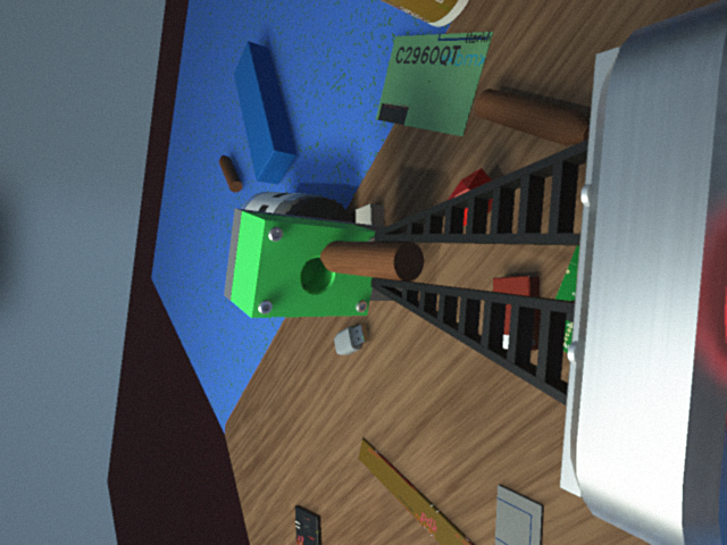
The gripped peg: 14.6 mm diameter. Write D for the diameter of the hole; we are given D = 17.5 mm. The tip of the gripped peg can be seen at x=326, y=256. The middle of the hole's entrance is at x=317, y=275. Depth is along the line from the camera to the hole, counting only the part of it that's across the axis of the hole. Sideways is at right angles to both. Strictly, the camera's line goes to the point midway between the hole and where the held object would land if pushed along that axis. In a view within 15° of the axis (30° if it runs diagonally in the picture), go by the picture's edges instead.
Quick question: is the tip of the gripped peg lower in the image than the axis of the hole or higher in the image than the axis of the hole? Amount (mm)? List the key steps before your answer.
Tip at x=326, y=256, hole at x=317, y=275
Gap along the axis ≈ 0.8 mm
Pushed straight in, it lands at x=326, y=255
Its miss has a component of 21.3 px toward the top of the picture
Scale that way ≈ 2.09 px/mm
Offset = 21.3 / 2.09 = 10.2 mm
=> 10.2 mm higher

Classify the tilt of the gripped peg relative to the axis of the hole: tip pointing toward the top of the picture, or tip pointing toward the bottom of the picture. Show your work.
Tip at x=326, y=256
50 mm back along its center line: x=391, y=260
If it were straight, that would be at x=390, y=283
The difference has a component of 20.7 px toward the top of the picture
At about 2.56 px/mm, that's 20.7 / 2.56 = 8.1 mm
Its rear end leans asin(8.1 / 50) = 9° that way, so its tip points toward the bottom of the picture
=> down

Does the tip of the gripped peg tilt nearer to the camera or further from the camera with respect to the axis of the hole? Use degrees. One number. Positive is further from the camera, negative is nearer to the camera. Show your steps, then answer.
Tip at x=326, y=256
50 mm back along its center line: x=391, y=260
If it were straight, that would be at x=390, y=283
The difference has a component of 8.0 px nearer to the camera
At about 1.94 px/mm, that's 8.0 / 1.94 = 4.1 mm
Its rear end leans asin(4.1 / 50) = 5° that way, so its tip points further from the camera
=> 5

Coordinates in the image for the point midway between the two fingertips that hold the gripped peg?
x=378, y=259

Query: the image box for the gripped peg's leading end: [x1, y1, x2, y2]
[320, 248, 333, 263]

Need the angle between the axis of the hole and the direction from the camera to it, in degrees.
33

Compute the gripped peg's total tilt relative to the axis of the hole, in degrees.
10
